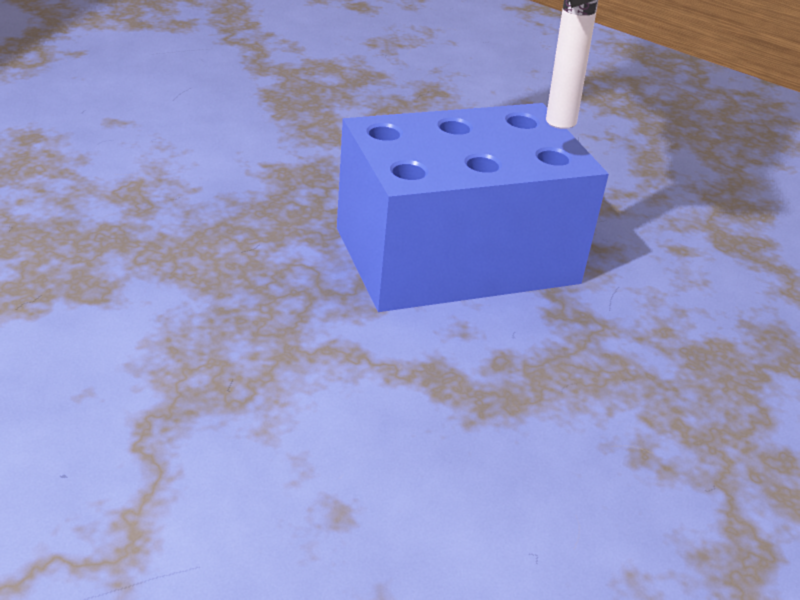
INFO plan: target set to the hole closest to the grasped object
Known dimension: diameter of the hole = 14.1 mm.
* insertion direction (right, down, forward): [-0.09, 0.78, 0.61]
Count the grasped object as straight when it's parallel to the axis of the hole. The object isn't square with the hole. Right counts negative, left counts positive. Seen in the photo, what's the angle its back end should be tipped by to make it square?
-2°
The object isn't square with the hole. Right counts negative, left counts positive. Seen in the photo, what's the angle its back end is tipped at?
2°
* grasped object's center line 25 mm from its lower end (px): [570, 68]
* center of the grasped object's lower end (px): [561, 122]
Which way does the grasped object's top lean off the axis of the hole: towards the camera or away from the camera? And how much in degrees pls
0°
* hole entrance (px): [553, 156]
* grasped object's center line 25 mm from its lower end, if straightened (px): [572, 68]
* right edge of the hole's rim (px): [569, 159]
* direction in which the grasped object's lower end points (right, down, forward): [-0.05, 0.79, 0.61]
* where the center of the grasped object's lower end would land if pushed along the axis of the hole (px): [553, 157]
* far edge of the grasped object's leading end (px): [562, 116]
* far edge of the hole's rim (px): [555, 148]
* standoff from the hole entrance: 17.0 mm
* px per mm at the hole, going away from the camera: 1.1
